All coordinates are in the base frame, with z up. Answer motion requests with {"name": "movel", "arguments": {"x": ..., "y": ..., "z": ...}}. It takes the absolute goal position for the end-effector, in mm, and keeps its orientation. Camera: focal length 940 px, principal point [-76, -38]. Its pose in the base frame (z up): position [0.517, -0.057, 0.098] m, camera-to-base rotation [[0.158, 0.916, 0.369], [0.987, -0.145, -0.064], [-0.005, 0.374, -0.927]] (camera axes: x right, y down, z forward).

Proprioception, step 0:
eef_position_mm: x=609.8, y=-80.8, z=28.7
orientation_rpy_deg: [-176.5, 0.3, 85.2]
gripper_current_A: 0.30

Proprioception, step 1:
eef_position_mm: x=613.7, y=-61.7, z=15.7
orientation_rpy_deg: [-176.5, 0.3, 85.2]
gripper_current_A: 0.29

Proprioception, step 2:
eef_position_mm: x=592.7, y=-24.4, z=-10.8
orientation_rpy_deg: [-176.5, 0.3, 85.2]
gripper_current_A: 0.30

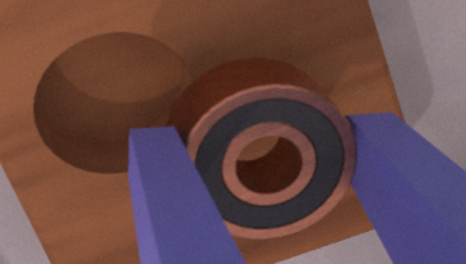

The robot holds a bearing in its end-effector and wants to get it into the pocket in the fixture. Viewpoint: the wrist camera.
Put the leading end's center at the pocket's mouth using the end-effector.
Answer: {"name": "movel", "arguments": {"x": 589.8, "y": -41.3, "z": -17.9}}
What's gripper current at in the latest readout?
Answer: 0.30 A
